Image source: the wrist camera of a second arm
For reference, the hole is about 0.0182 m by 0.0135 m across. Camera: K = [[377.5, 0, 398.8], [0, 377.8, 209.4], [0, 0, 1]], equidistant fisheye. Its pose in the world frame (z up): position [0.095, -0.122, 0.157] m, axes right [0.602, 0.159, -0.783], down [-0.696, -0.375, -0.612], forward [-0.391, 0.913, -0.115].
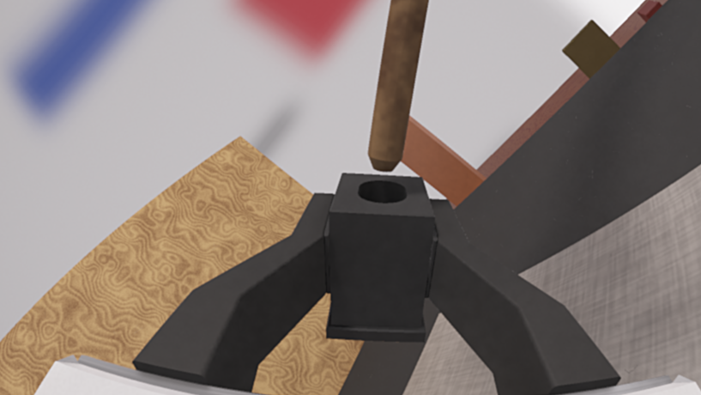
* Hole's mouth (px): (382, 190)

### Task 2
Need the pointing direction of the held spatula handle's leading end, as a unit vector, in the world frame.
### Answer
[-0.88, -0.01, -0.48]

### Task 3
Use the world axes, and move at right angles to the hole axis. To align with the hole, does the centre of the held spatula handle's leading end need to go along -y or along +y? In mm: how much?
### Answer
-y, 2 mm
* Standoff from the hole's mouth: 6 mm
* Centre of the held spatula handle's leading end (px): (382, 167)

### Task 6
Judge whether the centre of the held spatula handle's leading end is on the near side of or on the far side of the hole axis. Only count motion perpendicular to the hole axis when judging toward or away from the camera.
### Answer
Far side

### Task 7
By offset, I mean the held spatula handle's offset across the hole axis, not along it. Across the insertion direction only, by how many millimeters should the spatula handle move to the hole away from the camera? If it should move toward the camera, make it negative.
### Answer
-2 mm

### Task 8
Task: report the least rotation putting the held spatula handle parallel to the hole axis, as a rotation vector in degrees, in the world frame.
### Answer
[0, -5, -1]
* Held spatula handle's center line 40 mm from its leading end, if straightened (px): (392, 22)
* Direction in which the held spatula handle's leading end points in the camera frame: [-0.16, 0.91, 0.39]
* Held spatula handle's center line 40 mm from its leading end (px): (405, 23)

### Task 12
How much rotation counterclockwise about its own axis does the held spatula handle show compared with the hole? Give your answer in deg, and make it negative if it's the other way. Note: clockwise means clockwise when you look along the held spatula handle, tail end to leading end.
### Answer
-1
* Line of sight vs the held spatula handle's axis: 73°
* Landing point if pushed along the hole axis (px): (381, 188)

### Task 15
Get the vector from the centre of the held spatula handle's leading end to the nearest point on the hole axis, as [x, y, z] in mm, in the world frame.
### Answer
[0.4, -2.3, -0.6]

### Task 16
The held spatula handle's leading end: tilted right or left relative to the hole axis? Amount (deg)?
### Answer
Left, 5°
